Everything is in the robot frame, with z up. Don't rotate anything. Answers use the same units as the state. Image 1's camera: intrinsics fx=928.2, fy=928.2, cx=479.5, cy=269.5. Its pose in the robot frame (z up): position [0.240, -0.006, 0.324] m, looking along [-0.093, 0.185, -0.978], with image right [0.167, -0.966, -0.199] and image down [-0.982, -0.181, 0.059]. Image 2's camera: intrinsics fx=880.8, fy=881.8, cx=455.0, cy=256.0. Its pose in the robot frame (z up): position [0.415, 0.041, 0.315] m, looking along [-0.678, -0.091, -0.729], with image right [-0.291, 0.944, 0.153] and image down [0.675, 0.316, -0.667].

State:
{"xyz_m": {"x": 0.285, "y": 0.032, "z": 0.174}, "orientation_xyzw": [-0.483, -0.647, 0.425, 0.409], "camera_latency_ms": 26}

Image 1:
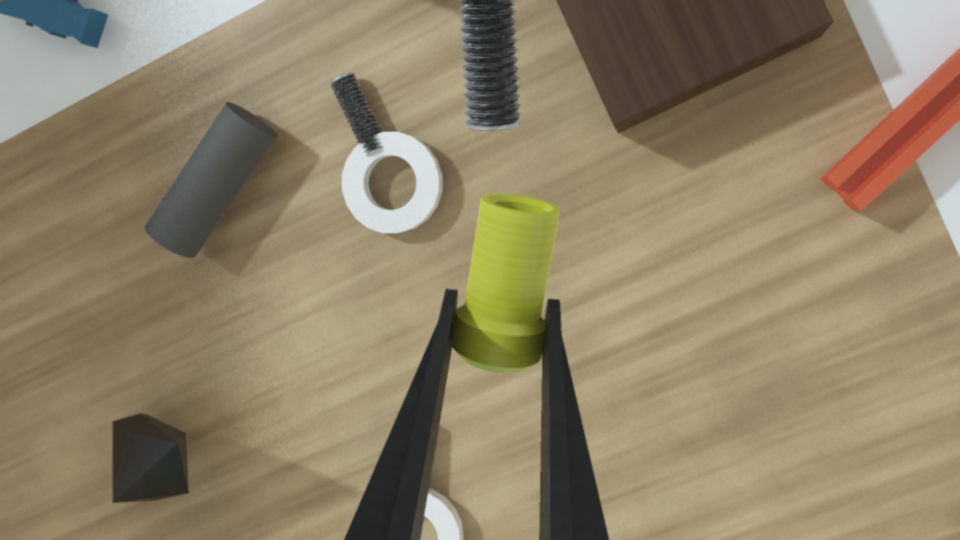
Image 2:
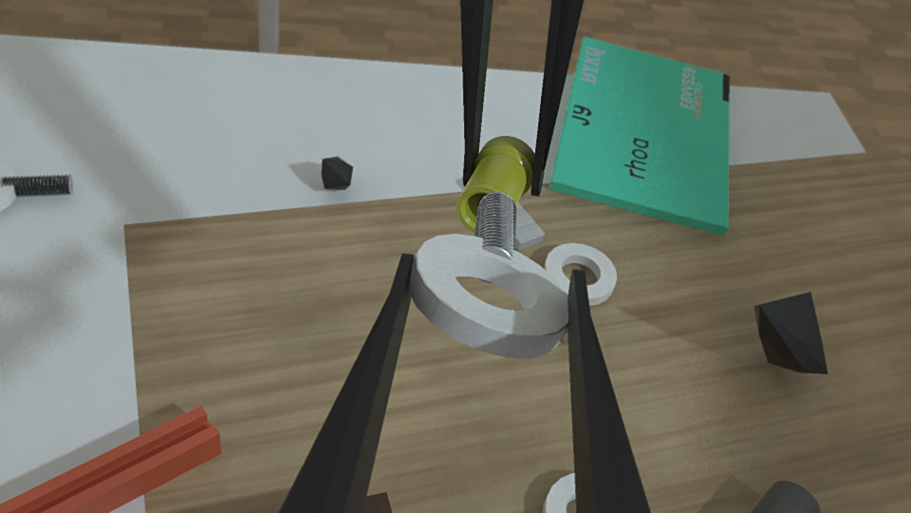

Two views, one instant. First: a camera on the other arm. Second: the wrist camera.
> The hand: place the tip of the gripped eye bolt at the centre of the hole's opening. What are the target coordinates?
{"x": 0.272, "y": 0.027, "z": 0.159}
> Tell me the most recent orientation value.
[-0.483, -0.647, 0.425, 0.409]
